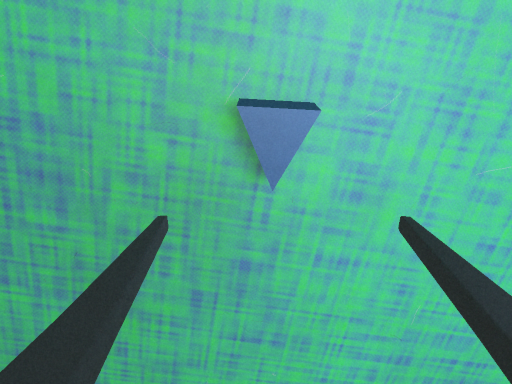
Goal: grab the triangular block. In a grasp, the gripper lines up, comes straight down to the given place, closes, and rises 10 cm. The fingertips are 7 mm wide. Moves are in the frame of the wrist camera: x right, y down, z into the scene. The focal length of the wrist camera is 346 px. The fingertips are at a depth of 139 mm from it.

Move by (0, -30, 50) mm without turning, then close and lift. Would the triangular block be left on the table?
Yes

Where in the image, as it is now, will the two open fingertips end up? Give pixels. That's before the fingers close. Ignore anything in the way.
(190, 159) and (360, 159)

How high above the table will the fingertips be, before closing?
32 mm
